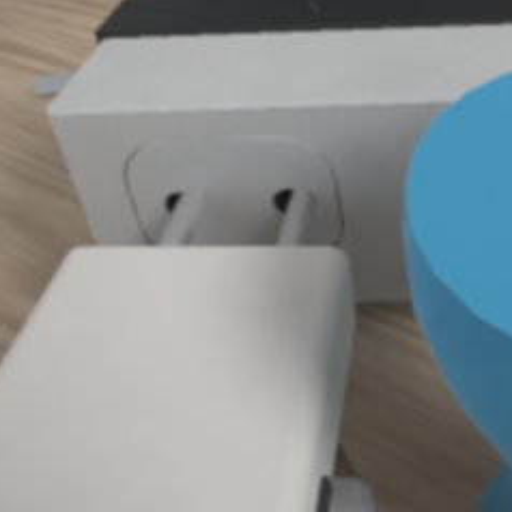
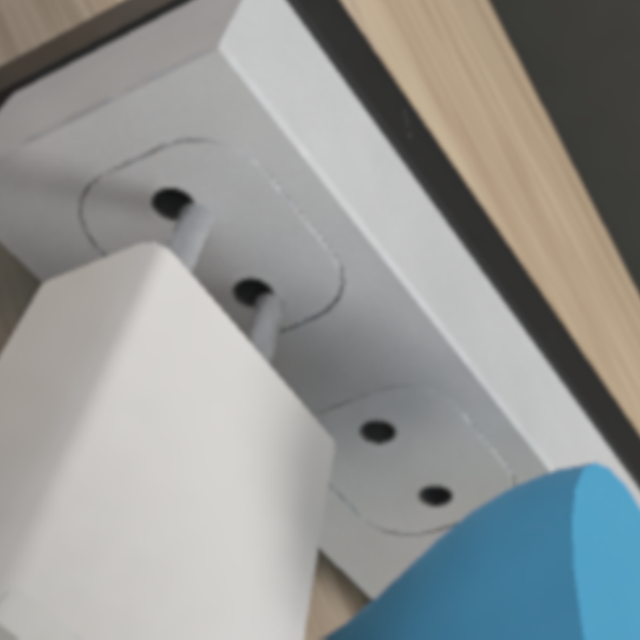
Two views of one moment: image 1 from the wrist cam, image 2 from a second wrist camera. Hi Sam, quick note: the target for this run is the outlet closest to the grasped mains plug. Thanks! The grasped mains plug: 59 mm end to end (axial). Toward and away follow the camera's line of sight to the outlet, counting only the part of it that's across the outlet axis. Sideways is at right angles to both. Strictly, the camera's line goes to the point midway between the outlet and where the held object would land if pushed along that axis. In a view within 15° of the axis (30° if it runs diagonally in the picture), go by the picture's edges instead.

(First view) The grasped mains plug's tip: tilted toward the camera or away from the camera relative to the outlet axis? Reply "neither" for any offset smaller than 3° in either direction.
neither
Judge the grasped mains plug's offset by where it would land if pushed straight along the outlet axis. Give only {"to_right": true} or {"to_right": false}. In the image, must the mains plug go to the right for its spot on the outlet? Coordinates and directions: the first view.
{"to_right": false}
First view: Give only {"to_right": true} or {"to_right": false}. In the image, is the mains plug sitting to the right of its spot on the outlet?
{"to_right": true}
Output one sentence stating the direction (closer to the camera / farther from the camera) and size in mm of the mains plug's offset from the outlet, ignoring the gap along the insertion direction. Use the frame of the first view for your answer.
The mains plug is 3 mm closer to the camera.
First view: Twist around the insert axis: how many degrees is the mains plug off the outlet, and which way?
2°, clockwise
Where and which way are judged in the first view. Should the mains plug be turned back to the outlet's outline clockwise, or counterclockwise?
counterclockwise
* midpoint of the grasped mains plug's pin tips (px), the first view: (249, 196)
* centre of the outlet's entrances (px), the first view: (236, 203)
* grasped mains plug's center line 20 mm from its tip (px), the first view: (215, 290)
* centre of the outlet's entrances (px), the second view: (214, 250)
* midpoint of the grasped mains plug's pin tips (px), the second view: (235, 259)
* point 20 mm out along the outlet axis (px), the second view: (171, 363)
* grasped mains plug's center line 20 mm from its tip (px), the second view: (196, 373)
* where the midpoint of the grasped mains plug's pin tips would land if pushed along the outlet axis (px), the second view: (236, 258)
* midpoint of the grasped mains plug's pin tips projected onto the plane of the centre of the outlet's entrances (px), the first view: (250, 195)
